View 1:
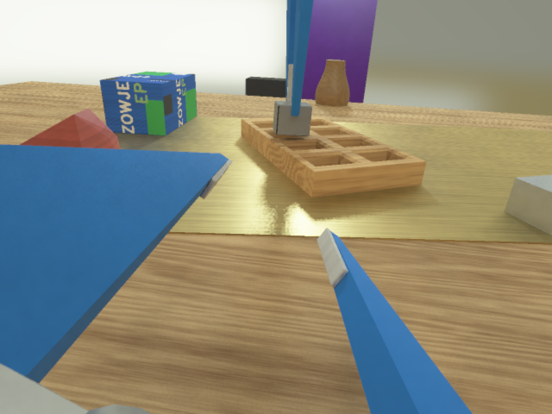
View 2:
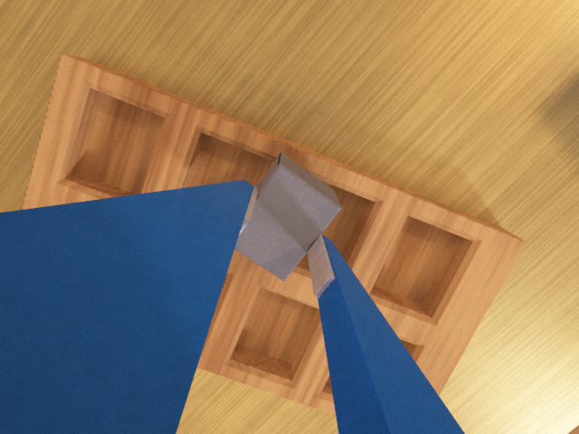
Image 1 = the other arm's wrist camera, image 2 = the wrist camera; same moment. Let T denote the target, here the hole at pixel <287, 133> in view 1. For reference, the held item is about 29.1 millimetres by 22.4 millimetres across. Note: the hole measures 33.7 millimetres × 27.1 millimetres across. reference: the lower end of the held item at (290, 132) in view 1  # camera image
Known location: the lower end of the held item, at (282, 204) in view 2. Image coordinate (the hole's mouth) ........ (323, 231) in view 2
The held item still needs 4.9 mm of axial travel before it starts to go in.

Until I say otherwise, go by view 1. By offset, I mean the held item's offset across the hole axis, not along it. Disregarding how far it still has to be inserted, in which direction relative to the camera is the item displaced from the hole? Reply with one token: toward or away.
toward
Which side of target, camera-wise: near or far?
Near.
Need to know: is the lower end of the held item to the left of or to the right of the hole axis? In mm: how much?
2.7 mm right
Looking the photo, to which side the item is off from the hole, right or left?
Right
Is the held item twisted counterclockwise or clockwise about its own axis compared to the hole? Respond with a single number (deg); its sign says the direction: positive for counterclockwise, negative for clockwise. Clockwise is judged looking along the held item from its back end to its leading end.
-14
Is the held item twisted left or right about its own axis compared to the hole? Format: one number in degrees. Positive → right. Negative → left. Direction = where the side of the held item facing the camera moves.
-14
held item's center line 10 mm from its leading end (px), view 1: (291, 121)
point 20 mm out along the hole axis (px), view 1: (288, 111)
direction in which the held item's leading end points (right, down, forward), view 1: [-0.07, 0.91, 0.41]
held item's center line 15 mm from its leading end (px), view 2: (282, 216)
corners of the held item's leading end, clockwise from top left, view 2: (281, 154), (330, 190), (284, 250), (235, 218)
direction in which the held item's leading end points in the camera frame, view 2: [0.01, -0.29, 0.96]
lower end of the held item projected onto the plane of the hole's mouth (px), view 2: (282, 201)
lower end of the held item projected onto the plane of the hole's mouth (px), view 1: (290, 138)
